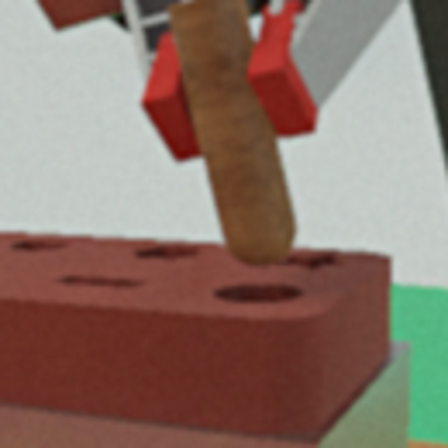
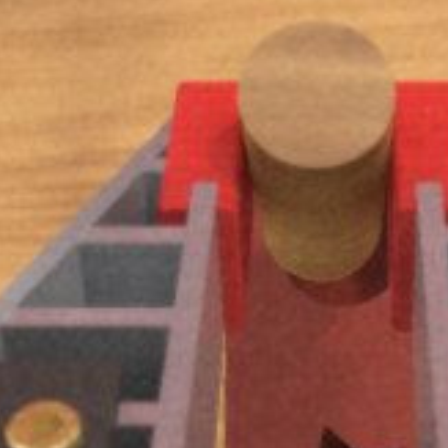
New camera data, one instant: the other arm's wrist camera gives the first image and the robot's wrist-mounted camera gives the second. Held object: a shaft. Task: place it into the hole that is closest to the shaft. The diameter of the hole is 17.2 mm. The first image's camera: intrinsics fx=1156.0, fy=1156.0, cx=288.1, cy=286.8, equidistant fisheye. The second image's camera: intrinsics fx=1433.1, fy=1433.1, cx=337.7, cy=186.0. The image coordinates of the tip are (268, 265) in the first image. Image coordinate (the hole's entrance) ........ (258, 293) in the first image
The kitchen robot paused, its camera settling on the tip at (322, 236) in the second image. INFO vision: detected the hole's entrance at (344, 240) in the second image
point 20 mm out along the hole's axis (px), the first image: (257, 186)
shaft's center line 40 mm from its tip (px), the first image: (217, 54)
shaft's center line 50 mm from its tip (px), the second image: (316, 94)
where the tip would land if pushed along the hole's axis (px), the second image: (332, 245)
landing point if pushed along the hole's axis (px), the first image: (268, 293)
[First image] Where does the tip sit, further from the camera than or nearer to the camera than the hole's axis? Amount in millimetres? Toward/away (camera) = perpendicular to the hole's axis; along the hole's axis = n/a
0 mm
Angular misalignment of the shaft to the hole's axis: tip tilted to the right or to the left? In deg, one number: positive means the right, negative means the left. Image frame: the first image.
13
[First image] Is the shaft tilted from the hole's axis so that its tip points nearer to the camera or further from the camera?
nearer
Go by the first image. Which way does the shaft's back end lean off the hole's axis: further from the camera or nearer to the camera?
further
